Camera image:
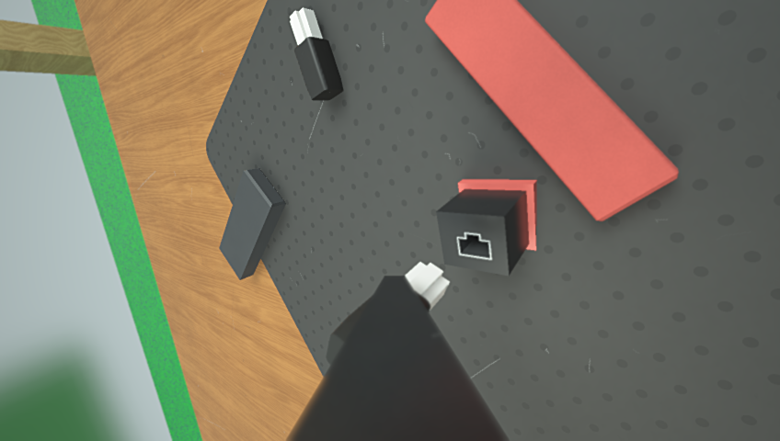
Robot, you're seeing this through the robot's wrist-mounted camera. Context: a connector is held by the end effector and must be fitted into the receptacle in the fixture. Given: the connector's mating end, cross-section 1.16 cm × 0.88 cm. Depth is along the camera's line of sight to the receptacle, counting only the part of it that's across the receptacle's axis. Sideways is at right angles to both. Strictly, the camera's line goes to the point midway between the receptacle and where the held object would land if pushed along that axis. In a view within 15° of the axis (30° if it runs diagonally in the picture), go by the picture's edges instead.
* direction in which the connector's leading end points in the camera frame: [0.58, -0.38, 0.72]
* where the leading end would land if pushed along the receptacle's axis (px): [459, 248]
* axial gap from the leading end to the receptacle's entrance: 21 mm
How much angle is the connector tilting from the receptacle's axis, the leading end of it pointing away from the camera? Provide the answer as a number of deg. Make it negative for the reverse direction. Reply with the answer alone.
1.6
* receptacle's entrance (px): [474, 248]
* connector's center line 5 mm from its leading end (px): [424, 285]
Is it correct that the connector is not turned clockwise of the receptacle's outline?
No
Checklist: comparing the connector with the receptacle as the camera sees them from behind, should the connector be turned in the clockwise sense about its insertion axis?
No
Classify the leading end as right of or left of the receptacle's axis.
left
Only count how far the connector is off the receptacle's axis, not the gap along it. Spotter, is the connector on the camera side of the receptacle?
No
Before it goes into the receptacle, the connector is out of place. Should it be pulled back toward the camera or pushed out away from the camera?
Pulled back
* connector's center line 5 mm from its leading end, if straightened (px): [424, 286]
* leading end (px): [432, 278]
